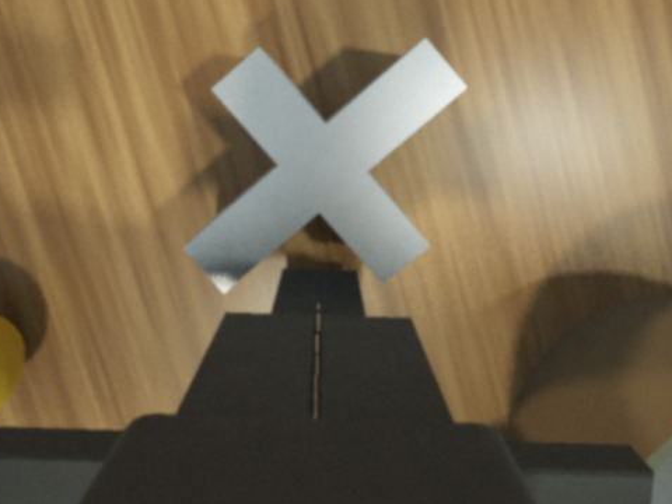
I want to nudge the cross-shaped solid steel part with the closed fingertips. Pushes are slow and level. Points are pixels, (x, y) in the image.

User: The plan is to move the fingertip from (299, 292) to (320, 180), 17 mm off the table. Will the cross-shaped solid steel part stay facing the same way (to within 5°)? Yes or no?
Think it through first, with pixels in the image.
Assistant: In the image, it goes mostly up.
The center of mass is at (322, 160).
The push's line passes through the center of mass.
Pushing up, through the center of mass, slides it with almost no turn.
Answer: Yes
